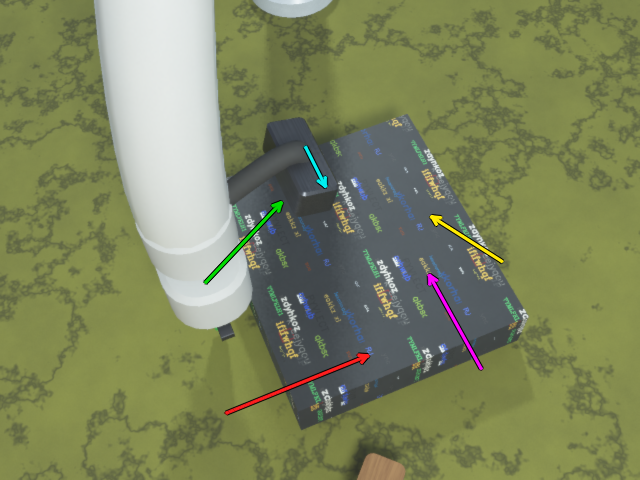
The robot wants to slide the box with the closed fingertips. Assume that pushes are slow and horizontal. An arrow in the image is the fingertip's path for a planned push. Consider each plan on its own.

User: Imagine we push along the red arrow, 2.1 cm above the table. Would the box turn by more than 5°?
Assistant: Yes

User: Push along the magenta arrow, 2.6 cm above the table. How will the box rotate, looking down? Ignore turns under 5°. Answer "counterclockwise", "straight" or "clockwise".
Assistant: counterclockwise
